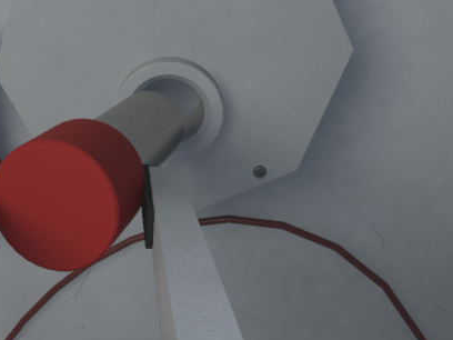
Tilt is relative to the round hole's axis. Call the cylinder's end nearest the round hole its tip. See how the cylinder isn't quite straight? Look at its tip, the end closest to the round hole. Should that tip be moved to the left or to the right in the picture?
Left
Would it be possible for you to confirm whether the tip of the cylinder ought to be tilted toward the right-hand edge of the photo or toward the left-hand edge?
It ought to be tilted toward the left-hand edge.
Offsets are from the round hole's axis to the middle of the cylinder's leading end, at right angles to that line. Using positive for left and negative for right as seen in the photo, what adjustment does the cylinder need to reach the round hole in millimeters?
-5.4 mm
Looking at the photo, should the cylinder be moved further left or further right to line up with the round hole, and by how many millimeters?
Further right, 5.4 mm
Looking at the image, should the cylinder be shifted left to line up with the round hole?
No
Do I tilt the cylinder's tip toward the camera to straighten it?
Yes.
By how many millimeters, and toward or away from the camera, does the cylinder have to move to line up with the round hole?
1.4 mm away from the camera.
